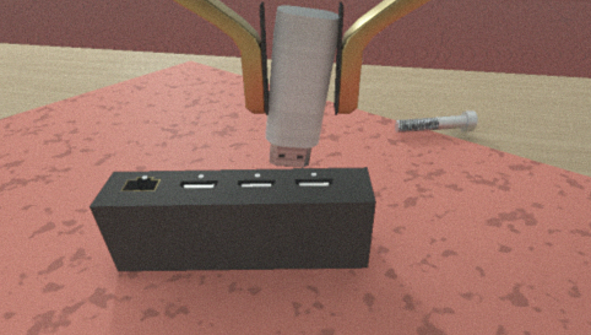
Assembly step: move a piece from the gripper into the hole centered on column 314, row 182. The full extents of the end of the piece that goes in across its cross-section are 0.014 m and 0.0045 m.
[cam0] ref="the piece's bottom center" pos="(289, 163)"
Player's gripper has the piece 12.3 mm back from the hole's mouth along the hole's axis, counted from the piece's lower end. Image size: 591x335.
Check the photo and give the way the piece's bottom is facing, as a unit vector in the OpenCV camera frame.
[-0.14, 0.73, 0.67]
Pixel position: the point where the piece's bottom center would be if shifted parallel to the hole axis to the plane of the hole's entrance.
(290, 193)
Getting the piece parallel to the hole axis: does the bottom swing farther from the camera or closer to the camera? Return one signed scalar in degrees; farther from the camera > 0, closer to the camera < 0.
-1.9
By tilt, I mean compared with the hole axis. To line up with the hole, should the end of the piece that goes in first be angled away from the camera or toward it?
toward
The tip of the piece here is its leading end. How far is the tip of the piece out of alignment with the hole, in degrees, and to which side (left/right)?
8.8 degrees, left
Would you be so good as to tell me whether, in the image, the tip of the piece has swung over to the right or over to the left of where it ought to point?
It has swung 8.8° over to the left.
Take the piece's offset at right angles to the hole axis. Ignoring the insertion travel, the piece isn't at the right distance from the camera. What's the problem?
It's too close to the camera.
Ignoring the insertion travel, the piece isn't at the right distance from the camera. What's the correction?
Move it farther from the camera.
